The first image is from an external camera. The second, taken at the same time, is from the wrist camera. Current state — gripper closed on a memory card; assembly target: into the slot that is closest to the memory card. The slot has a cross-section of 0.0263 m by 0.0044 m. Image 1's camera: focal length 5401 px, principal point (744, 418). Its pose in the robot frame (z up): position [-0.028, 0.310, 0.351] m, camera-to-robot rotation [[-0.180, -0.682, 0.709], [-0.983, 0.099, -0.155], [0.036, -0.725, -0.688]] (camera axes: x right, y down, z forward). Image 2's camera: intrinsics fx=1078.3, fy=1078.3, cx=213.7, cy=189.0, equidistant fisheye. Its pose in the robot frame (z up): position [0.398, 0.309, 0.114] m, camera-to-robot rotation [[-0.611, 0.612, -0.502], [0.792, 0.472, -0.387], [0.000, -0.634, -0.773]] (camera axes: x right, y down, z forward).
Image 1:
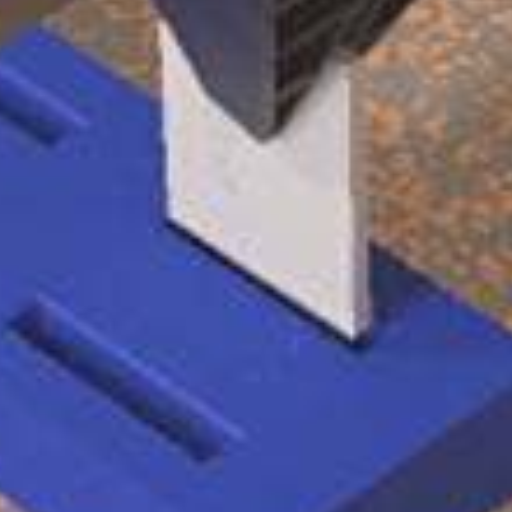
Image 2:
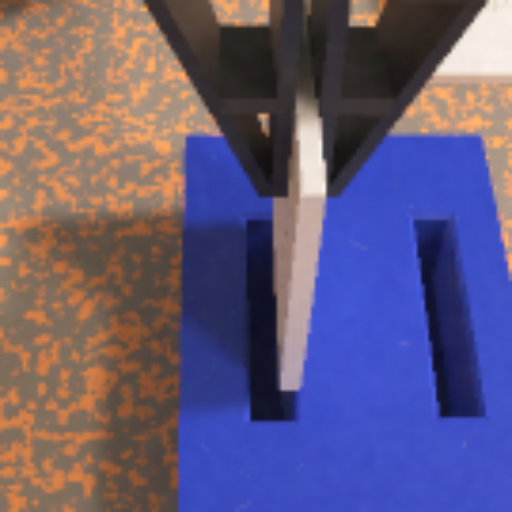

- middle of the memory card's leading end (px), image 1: (268, 271)
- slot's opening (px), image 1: (276, 273)
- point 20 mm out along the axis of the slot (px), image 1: (271, 108)
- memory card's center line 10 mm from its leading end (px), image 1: (265, 190)
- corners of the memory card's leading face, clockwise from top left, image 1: (170, 217), (186, 206), (369, 327), (353, 338)
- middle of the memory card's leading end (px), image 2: (285, 294)
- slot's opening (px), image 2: (268, 311)
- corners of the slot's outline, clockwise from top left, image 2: (245, 216), (283, 216), (292, 418), (250, 418)
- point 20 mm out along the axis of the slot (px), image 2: (276, 196)
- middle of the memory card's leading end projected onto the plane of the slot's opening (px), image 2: (284, 304)
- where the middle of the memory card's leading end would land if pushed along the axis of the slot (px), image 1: (269, 287)

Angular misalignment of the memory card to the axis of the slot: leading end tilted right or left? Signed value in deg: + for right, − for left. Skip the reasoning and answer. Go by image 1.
0

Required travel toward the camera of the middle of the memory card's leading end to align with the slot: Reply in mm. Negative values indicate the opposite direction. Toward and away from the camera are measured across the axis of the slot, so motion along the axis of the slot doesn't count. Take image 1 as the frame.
-1.9
